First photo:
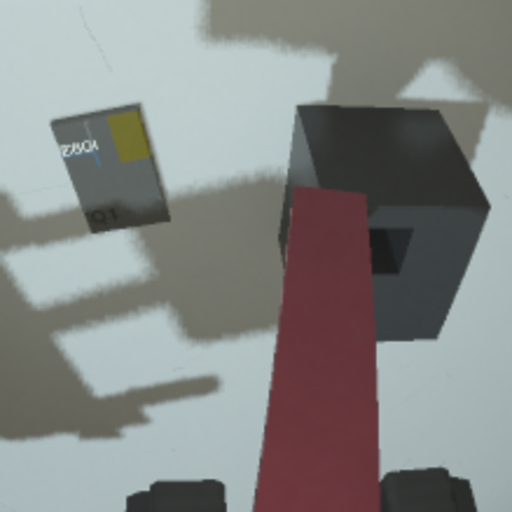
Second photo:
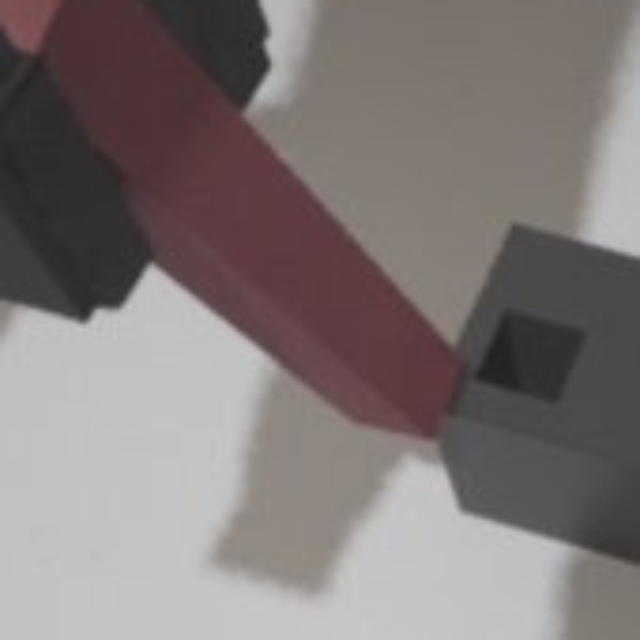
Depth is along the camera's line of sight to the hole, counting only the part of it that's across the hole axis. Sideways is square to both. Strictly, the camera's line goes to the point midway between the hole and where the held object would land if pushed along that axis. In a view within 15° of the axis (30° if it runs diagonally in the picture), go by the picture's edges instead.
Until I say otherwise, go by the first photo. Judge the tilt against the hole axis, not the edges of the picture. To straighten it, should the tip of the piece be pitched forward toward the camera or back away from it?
The tip should be pitched forward toward the camera.
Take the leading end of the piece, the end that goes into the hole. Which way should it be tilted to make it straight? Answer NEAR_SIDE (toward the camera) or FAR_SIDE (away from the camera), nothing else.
NEAR_SIDE
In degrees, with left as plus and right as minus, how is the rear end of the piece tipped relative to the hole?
+7.4°
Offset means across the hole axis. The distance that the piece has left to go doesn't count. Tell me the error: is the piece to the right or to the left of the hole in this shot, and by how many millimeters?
To the left, 8.7 millimeters
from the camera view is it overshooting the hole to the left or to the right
to the left
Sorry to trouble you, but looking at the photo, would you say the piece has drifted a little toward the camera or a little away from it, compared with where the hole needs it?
toward
